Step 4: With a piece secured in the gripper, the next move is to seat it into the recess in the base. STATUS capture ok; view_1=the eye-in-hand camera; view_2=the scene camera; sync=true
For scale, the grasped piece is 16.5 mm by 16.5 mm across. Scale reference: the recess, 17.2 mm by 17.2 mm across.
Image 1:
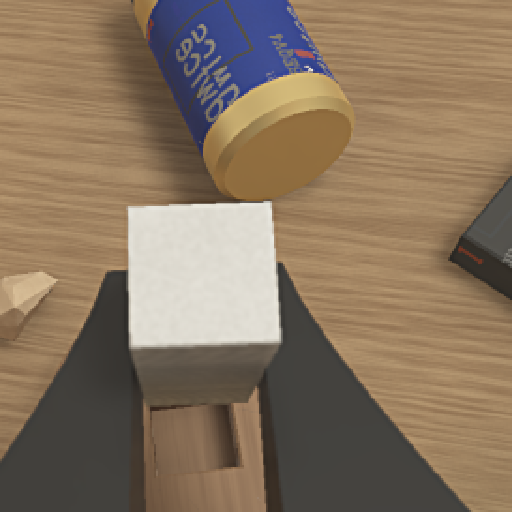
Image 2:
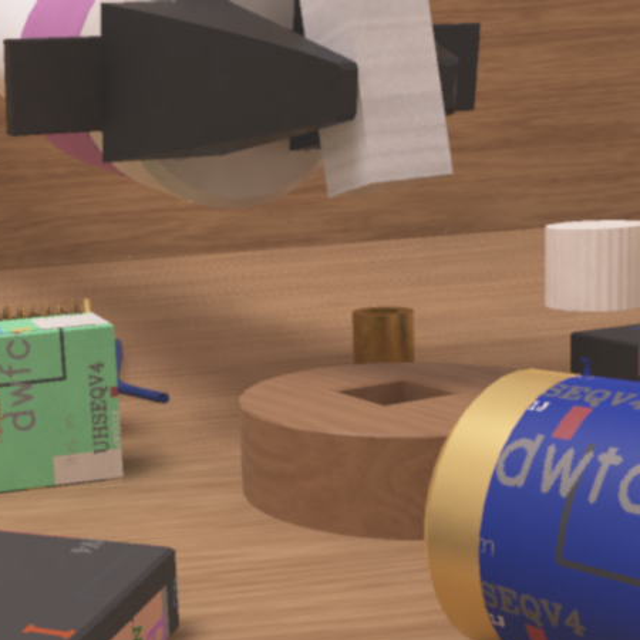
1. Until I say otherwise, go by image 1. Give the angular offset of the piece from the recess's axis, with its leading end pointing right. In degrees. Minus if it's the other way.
-1.3
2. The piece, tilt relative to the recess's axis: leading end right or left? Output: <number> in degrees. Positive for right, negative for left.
-1.3
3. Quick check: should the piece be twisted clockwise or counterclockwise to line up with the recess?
counterclockwise
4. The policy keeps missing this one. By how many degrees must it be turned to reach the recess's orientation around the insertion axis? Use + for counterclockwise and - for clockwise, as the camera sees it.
4.8°
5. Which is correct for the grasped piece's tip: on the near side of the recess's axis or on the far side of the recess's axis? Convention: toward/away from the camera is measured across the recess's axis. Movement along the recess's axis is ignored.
far side
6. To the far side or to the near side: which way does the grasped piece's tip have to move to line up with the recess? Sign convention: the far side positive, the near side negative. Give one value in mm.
-1
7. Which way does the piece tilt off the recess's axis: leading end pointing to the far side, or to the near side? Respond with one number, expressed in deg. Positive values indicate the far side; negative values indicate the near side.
10.6
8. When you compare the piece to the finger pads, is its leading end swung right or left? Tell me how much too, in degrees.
left, 1.9 degrees
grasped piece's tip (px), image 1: (194, 355)
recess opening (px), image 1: (193, 430)
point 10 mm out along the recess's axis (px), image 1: (192, 414)
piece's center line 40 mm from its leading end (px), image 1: (200, 286)
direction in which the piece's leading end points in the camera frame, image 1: [0.04, 0.25, 0.97]
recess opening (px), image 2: (394, 390)
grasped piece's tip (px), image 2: (388, 186)
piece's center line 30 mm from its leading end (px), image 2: (366, 28)
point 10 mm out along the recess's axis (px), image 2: (393, 340)
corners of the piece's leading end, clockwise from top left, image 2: (328, 198), (373, 183), (453, 174), (403, 189)
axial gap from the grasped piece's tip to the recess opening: 40 mm
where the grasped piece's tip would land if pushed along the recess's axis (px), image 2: (393, 391)
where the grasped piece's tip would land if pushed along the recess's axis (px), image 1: (196, 427)
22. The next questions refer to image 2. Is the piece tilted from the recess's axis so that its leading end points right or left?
right
